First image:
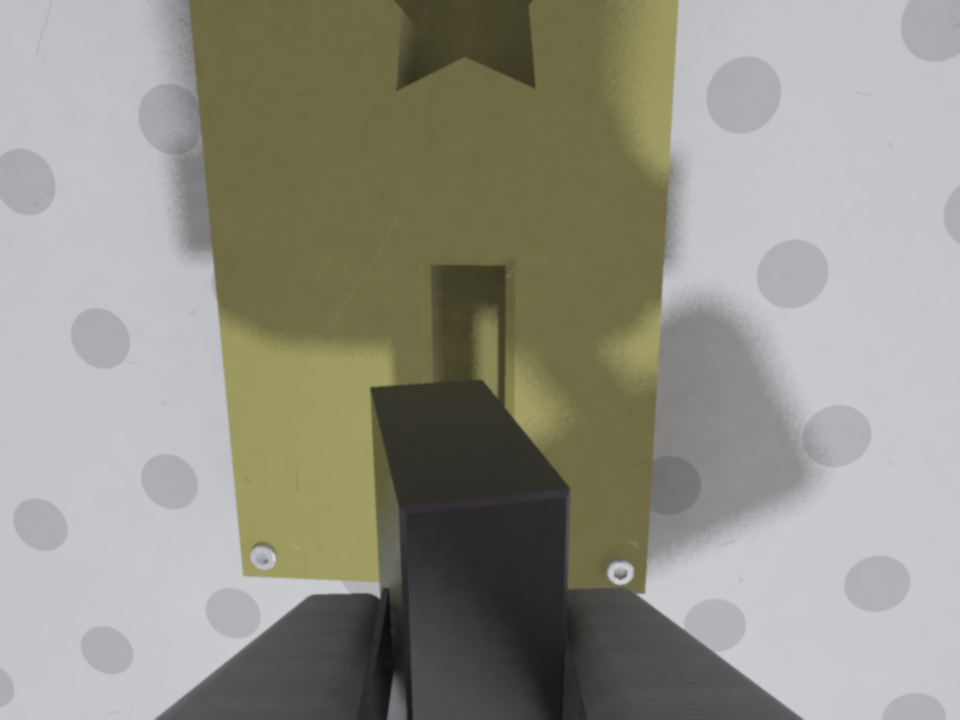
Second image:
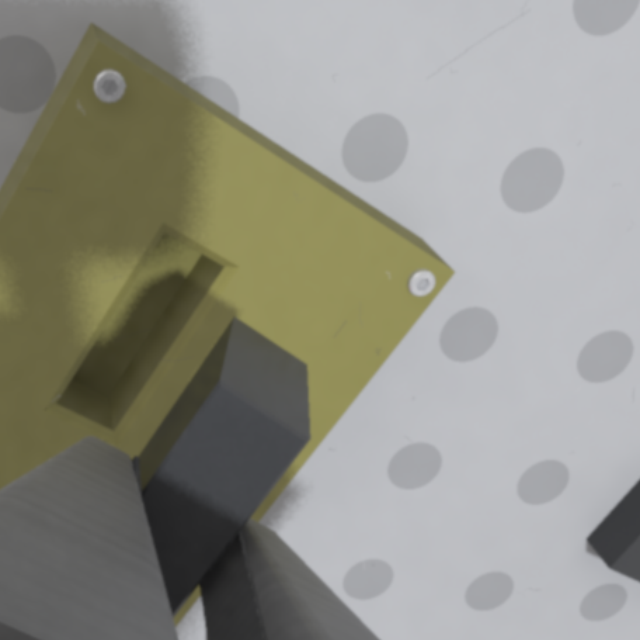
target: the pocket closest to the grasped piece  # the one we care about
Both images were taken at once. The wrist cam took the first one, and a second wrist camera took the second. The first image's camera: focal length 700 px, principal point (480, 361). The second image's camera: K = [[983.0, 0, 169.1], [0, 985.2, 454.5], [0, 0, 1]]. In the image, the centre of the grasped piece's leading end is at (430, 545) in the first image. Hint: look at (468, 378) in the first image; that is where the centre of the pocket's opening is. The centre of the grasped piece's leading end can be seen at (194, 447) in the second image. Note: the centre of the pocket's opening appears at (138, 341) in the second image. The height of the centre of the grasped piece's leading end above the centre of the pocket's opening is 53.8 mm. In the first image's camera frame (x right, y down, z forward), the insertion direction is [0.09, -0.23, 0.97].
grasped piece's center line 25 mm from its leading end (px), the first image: (470, 677)
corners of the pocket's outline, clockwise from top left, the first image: (429, 266), (505, 266), (504, 482), (433, 480)
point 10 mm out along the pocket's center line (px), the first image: (462, 391)
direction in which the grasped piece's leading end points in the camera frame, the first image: [-0.22, -0.25, 0.94]
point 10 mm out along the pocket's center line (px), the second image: (144, 362)
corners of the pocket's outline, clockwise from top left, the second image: (166, 235), (226, 270), (114, 435), (56, 408)
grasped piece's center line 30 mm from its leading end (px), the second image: (173, 531)
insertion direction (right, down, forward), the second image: [-0.13, -0.53, 0.84]
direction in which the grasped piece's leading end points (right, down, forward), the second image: [0.12, -0.37, 0.92]
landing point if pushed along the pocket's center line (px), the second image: (154, 310)
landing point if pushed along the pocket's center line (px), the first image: (472, 414)

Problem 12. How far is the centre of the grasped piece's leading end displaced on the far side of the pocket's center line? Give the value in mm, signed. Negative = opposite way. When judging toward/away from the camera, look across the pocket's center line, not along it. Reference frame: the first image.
6.8

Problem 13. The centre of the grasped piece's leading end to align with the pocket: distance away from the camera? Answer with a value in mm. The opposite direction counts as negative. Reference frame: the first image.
-6.8

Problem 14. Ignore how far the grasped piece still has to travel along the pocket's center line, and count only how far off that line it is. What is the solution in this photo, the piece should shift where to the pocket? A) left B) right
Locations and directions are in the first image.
A

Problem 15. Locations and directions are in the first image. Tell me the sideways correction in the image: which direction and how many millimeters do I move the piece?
Left, 3.3 mm

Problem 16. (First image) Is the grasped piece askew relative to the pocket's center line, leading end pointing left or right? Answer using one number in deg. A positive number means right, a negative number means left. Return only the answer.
-17
